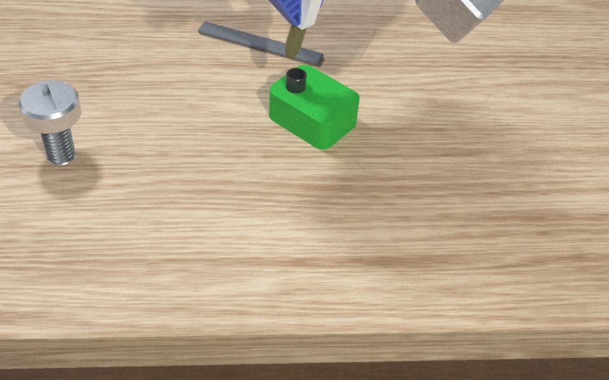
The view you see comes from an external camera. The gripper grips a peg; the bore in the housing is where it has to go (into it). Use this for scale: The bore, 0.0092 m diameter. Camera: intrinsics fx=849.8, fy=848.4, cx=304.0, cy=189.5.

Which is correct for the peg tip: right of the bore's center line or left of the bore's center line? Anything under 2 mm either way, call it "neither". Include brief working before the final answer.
Leading end at (289, 56), bore at (296, 73)
Gap along the axis ≈ 13.3 mm
Pushed straight in, it lands at (288, 74)
Its miss has a component of 7.6 px left
Scale that way ≈ 1.77 px/mm
Offset = 7.6 / 1.77 = 4.3 mm
=> Left
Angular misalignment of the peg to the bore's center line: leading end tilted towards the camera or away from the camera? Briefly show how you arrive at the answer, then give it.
Leading end at (289, 56)
30 mm back along its center line: (304, 10)
If it were straight, that would be at (291, 11)
The difference has a component of 2.9 px away from the camera
At about 1.13 px/mm, that's 2.9 / 1.13 = 2.6 mm
Its upper end leans asin(2.6 / 30) = 5° that way, so its leading end points towards the camera
=> Towards
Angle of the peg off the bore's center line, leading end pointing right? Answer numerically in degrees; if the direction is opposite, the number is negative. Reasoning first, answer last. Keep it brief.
Leading end at (289, 56)
30 mm back along its center line: (304, 10)
If it were straight, that would be at (291, 11)
The difference has a component of 12.2 px right
At about 1.9 px/mm, that's 12.2 / 1.9 = 6.4 mm
Its upper end leans asin(6.4 / 30) = 12° that way, so its leading end points left
=> -12
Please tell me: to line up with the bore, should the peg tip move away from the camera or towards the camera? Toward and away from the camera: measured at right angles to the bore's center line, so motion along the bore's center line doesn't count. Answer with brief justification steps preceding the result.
Leading end at (289, 56), bore at (296, 73)
Gap along the axis ≈ 13.3 mm
Pushed straight in, it lands at (288, 74)
Its miss has a component of 1.5 px towards the camera
Scale that way ≈ 1.14 px/mm
Offset = 1.5 / 1.14 = 1.3 mm
=> Away
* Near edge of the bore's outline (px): (296, 79)
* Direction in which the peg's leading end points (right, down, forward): [-0.27, 0.71, 0.65]
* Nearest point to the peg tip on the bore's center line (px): (297, 55)
